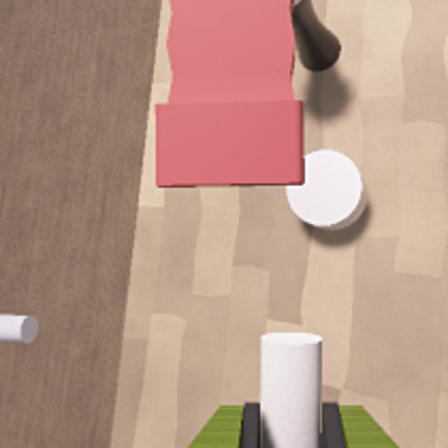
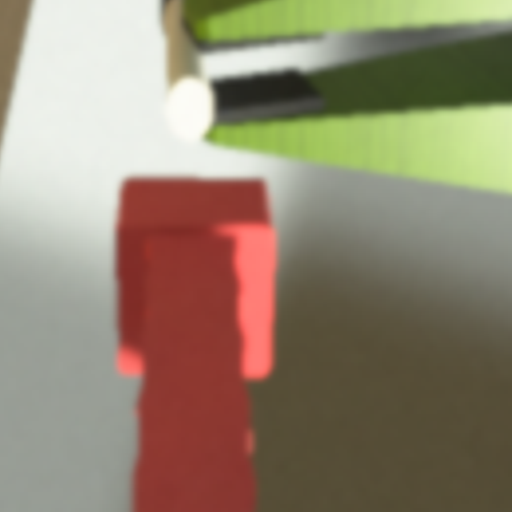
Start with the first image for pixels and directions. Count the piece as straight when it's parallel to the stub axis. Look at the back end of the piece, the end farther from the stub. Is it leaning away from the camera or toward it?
Away
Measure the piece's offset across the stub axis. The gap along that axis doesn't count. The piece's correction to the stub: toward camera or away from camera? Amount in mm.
Toward camera, 0.9 mm.
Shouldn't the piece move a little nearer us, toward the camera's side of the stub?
Yes
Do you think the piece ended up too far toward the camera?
No
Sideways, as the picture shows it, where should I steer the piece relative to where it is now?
Further right
